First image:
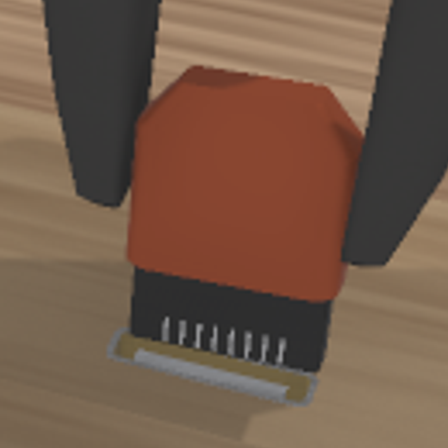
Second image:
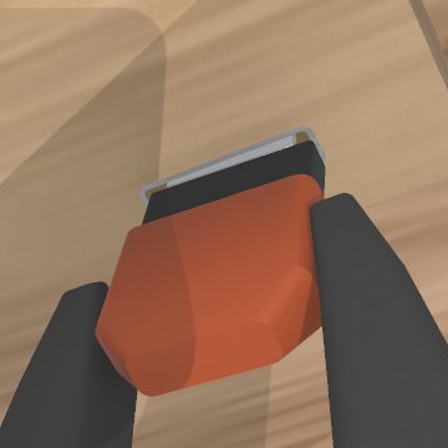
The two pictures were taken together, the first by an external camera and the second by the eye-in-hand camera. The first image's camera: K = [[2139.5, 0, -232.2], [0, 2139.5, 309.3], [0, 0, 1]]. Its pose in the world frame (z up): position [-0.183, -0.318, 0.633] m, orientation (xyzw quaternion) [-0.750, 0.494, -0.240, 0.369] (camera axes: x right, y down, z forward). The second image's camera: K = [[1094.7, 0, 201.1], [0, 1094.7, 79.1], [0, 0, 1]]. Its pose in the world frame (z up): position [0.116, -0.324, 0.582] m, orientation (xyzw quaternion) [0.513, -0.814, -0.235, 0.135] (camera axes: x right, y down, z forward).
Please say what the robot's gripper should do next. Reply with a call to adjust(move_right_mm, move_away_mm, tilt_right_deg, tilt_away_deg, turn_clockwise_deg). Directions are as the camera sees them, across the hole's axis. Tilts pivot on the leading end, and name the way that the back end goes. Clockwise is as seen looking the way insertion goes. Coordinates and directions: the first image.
adjust(-1.4, -0.7, 2, -7, 0)
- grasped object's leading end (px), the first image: [225, 346]
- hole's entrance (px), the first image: [211, 366]
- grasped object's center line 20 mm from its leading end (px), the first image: [241, 205]
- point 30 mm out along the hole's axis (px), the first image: [242, 171]
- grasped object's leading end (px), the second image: [236, 181]
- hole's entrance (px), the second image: [230, 176]
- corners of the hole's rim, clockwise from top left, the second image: [142, 191], [305, 129], [321, 160], [160, 219]
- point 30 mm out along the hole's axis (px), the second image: [231, 330]
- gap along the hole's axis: 3.1 mm
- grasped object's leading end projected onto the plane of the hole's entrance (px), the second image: [236, 167]
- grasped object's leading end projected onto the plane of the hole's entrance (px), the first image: [222, 364]
